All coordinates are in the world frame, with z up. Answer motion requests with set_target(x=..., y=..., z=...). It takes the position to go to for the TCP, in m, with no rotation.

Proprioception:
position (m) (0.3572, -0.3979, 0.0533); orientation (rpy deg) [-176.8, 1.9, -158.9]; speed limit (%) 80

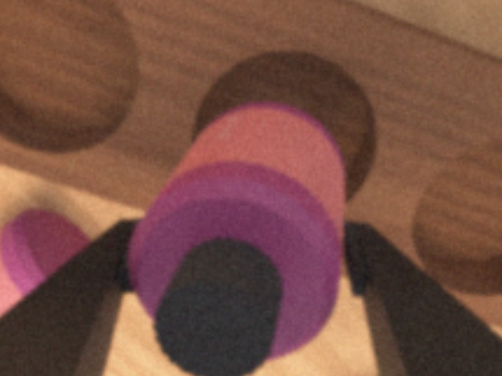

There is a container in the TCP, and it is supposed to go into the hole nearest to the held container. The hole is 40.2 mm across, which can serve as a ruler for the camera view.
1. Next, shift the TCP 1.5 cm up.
set_target(x=0.3572, y=-0.3979, z=0.0683)
